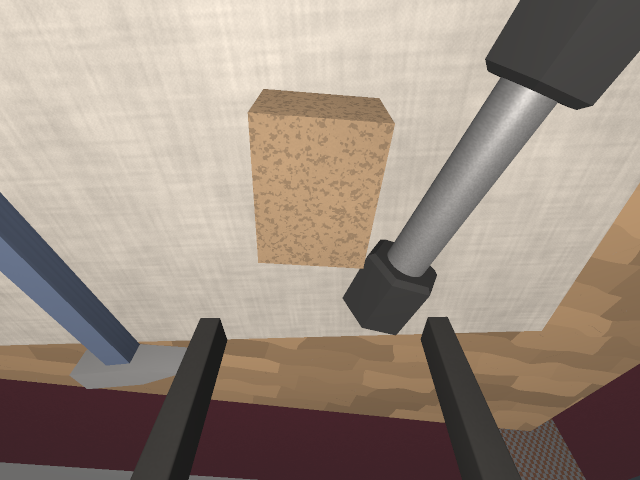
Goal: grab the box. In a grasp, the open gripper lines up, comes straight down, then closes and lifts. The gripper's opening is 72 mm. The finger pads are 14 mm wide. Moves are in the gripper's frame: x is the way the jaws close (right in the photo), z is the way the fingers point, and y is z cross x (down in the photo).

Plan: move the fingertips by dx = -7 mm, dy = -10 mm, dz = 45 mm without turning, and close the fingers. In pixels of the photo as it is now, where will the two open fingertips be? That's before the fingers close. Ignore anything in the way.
(229, 234) and (387, 233)

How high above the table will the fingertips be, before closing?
44 mm

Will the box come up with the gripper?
No.
